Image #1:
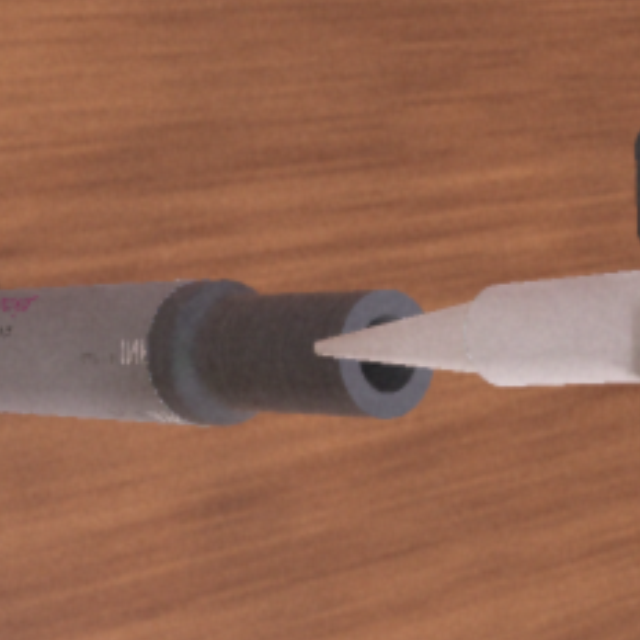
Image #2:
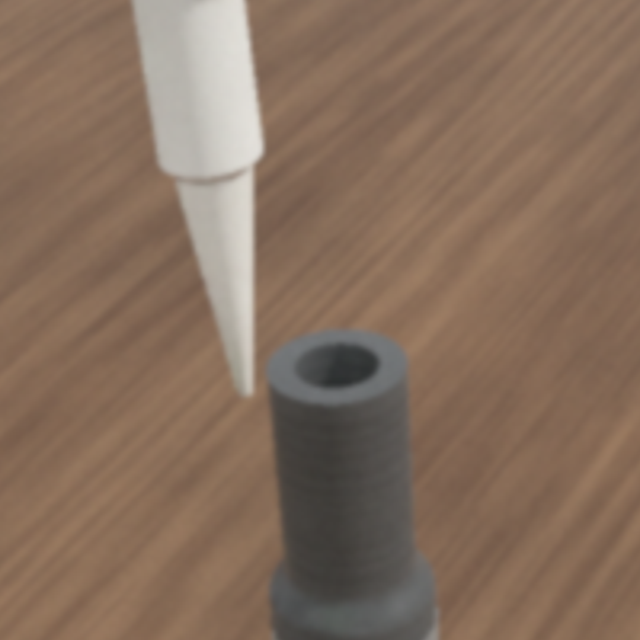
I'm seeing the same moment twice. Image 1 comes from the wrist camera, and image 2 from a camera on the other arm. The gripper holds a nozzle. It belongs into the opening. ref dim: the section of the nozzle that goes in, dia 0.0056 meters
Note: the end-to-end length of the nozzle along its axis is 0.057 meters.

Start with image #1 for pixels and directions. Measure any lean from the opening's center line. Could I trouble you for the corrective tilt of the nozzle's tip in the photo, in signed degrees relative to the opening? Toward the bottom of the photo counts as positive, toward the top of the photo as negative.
-3°
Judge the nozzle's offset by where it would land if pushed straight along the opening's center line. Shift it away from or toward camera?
Away
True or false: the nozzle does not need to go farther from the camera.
False
